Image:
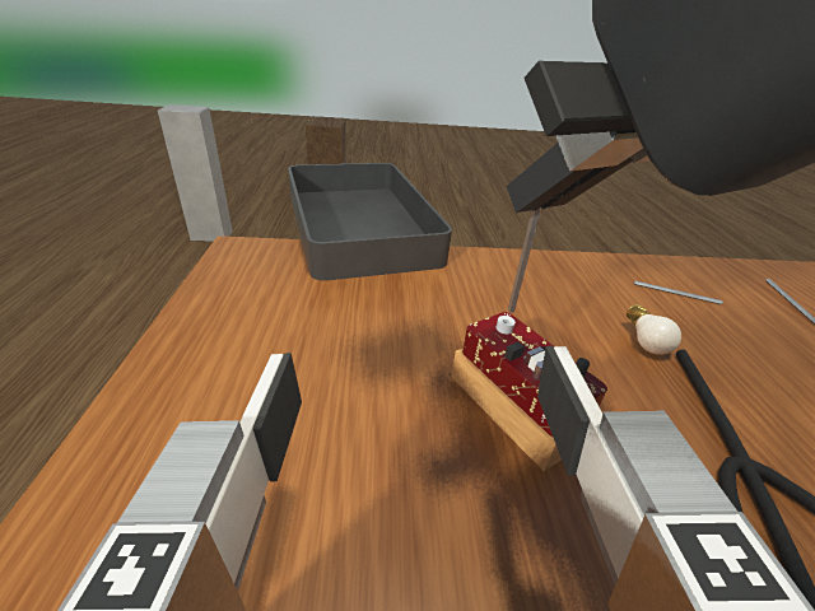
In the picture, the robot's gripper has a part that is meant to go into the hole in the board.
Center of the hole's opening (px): x=506, y=320
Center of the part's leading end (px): x=510, y=310
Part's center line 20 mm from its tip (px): x=520, y=273
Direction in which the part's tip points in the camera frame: [-0.05, 0.80, 0.60]
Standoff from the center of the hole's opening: 18 mm
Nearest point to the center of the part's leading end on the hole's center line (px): x=514, y=291
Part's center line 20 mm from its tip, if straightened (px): x=520, y=273
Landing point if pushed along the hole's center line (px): x=503, y=341
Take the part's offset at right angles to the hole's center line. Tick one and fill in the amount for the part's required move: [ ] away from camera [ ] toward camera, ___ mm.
Away from camera, 17 mm
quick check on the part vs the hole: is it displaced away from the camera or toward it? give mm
toward the camera, 17 mm
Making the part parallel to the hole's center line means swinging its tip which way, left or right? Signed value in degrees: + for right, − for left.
0
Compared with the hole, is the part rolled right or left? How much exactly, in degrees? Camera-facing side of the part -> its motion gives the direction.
Unclear from this view: probably between 28 degrees left and 48 degrees right. A closer look or another angle would help.
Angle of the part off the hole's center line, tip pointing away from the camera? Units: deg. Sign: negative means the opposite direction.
2
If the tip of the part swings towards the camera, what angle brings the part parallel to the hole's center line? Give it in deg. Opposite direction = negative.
2
